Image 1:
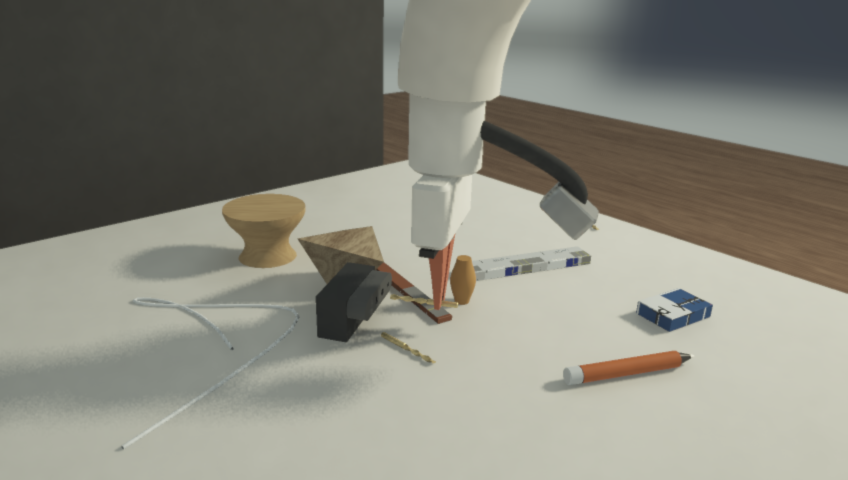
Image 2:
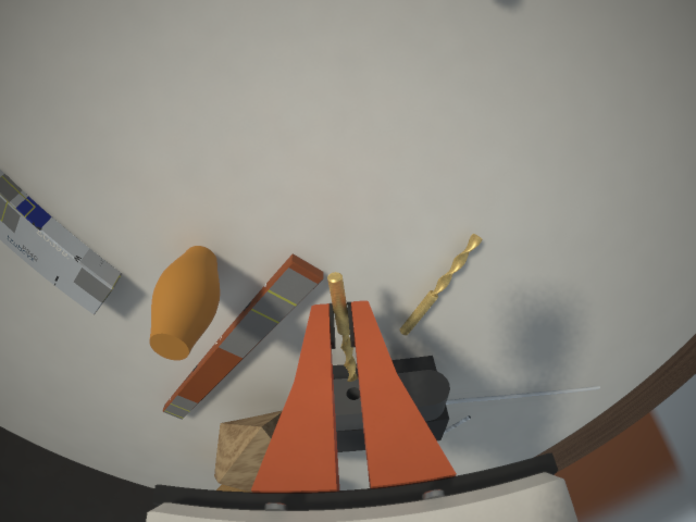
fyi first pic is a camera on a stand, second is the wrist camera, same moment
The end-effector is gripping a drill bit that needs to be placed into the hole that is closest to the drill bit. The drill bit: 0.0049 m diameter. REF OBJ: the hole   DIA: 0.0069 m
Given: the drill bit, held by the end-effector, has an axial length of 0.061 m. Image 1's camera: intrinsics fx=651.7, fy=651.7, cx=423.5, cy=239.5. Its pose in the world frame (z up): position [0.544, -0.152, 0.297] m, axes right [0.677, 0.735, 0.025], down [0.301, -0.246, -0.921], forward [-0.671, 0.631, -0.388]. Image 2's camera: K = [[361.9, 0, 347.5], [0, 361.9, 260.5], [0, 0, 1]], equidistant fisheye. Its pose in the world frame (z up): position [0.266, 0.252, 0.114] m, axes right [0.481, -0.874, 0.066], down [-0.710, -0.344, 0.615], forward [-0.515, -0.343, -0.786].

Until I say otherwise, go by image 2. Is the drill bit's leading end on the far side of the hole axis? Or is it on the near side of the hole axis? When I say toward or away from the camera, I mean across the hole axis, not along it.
Far side
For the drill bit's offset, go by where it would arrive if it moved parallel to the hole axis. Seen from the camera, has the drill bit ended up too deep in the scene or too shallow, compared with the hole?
Too deep
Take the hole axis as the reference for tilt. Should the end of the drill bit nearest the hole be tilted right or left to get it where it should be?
left
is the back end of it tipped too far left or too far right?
left
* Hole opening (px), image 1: [382, 292]
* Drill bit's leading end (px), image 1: [390, 296]
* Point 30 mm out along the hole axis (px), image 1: [414, 297]
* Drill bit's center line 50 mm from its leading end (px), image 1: [445, 303]
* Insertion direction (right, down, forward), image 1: [-0.96, -0.13, 0.24]
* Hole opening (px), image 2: [353, 393]
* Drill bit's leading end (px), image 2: [352, 379]
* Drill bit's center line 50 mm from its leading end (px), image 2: [338, 299]
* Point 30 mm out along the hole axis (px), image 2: [350, 354]
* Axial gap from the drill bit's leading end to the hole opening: 8 mm
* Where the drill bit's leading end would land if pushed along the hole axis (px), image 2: [353, 388]
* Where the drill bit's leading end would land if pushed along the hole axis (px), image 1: [382, 295]
